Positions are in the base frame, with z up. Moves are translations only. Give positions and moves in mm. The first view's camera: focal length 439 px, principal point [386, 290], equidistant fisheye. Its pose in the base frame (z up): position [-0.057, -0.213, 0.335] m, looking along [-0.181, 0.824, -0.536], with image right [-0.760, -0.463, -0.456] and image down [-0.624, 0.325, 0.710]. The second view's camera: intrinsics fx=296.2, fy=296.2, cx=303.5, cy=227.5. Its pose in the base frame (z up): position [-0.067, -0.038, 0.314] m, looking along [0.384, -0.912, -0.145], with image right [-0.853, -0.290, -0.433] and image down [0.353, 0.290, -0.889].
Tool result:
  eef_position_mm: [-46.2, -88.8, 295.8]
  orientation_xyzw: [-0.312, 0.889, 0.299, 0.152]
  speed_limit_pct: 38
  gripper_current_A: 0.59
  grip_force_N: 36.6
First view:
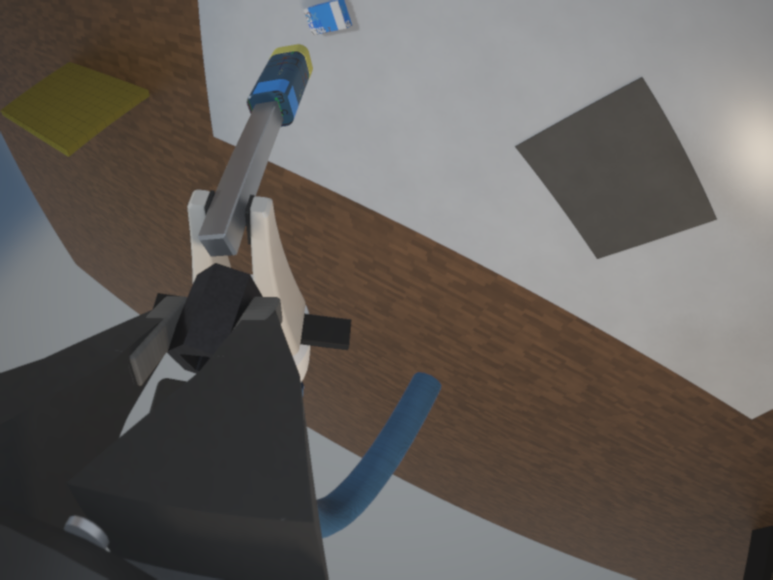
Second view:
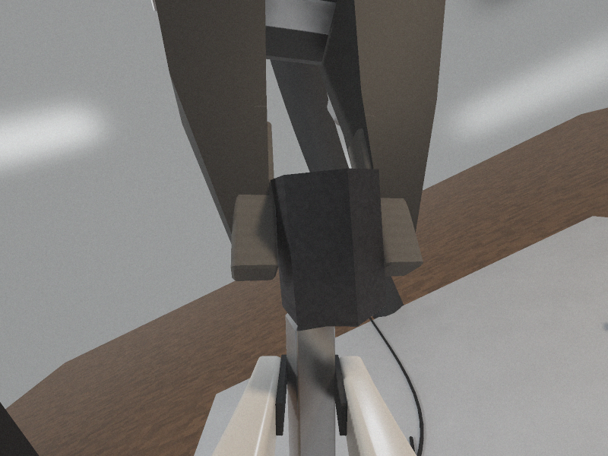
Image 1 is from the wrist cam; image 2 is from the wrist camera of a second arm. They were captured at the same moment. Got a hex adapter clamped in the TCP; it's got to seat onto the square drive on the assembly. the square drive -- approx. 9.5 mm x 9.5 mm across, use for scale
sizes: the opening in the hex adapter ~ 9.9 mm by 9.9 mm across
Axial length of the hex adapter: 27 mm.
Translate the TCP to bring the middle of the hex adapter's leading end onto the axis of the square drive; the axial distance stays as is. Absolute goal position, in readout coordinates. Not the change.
[-39.0, -96.2, 297.5]
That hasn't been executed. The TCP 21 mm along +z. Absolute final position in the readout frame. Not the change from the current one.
[-46.2, -88.8, 316.8]
